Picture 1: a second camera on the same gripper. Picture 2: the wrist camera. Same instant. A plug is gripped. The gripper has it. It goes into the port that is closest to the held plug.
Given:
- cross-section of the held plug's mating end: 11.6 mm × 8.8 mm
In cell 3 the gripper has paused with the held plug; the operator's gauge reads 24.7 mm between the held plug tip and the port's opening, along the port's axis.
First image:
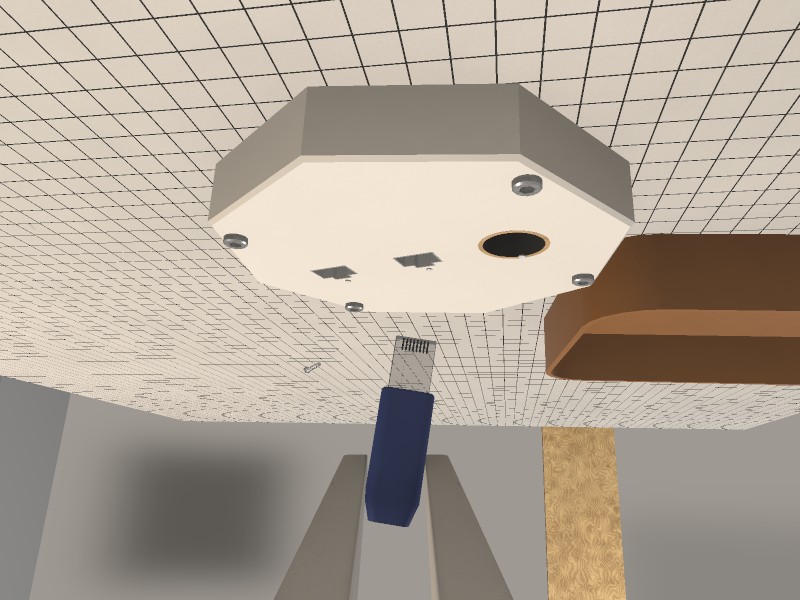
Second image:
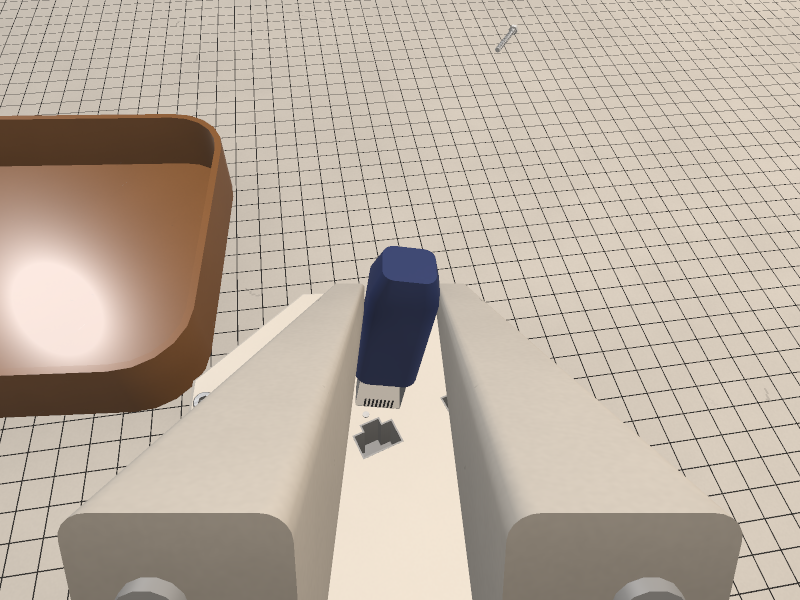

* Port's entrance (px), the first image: [417, 259]
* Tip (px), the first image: [416, 340]
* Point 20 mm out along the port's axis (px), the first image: [415, 323]
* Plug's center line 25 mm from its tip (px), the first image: [402, 427]
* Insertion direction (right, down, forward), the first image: [0.03, -0.95, 0.31]
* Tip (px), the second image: [377, 396]
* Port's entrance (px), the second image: [377, 438]
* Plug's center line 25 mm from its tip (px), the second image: [391, 339]
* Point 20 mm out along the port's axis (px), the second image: [378, 407]
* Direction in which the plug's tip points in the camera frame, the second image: [-0.16, 0.65, 0.74]
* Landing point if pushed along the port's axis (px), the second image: [377, 436]
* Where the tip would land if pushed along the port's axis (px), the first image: [418, 260]
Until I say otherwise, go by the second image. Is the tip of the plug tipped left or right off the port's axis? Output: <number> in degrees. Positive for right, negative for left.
-7
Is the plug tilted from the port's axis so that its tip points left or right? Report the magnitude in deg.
Left, 7°
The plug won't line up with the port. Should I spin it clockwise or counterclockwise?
Spin it 26° counterclockwise.
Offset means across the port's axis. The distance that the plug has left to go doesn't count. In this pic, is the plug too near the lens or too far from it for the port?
Too far
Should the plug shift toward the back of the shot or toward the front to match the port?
Toward the front
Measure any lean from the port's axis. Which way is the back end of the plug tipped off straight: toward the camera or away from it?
The back end is tipped away from the camera.
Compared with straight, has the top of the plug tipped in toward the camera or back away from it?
It has tipped 4 degrees back away from the camera.
